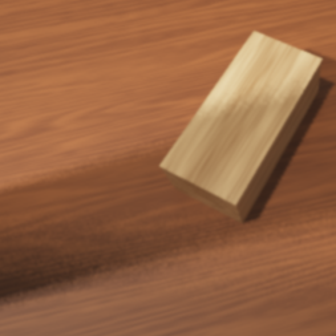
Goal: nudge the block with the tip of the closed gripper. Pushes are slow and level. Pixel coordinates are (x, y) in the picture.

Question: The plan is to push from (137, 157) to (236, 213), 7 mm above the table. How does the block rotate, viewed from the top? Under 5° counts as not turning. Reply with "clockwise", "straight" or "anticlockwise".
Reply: anticlockwise
